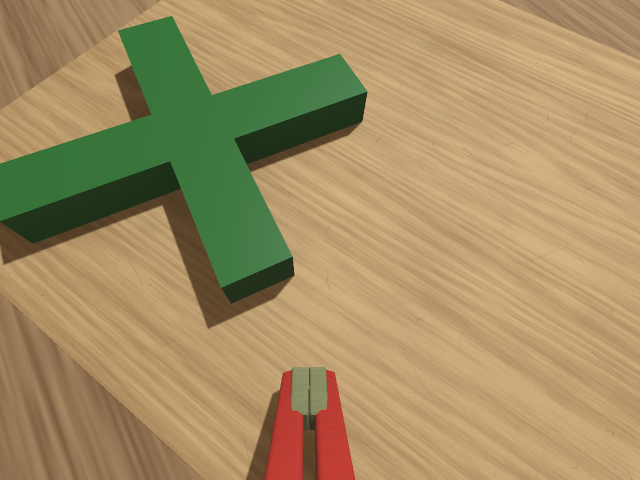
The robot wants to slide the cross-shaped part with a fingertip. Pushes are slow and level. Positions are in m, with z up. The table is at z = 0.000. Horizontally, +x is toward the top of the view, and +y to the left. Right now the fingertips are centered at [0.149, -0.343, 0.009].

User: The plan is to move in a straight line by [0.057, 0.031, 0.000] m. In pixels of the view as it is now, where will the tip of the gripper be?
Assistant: [237, 229]

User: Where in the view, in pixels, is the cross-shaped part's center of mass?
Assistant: [197, 141]

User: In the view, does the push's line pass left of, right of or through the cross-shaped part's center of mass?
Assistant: Through it

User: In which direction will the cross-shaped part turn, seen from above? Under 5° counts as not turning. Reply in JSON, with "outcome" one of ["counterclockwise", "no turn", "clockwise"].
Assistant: {"outcome": "no turn"}
